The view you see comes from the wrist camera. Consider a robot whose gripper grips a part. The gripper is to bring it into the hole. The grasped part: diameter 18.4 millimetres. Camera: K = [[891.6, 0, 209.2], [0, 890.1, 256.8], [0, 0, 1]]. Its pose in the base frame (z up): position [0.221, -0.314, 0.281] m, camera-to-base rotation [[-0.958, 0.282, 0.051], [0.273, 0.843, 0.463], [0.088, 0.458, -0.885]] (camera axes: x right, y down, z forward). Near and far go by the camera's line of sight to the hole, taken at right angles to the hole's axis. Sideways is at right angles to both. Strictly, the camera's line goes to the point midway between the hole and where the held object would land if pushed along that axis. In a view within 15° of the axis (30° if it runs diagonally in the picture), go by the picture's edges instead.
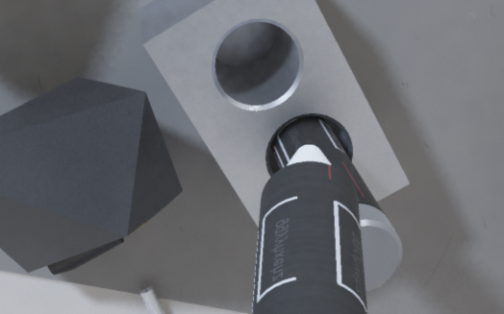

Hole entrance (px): [257, 65]
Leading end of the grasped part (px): [308, 142]
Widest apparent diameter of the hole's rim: 86 px
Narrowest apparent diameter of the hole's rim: 82 px
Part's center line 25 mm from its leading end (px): [309, 207]
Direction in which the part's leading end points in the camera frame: [0.09, -0.59, 0.80]
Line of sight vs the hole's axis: 17.2 deg
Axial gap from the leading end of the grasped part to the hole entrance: 61.4 mm
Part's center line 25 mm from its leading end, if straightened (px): [334, 188]
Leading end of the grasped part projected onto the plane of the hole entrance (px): [266, 65]
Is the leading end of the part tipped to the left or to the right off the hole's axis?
Right
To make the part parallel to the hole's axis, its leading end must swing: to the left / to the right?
Left
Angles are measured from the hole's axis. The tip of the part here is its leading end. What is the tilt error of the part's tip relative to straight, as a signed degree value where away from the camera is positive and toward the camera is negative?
-3.2°
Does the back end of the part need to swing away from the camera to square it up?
No
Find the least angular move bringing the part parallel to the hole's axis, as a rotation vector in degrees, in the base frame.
[6, -12, 0]
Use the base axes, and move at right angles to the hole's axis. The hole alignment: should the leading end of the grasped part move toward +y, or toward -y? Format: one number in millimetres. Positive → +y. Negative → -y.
-0.5
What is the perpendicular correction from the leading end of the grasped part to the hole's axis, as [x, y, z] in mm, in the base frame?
[2.4, -0.5, 0.0]
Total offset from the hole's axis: 2.4 mm
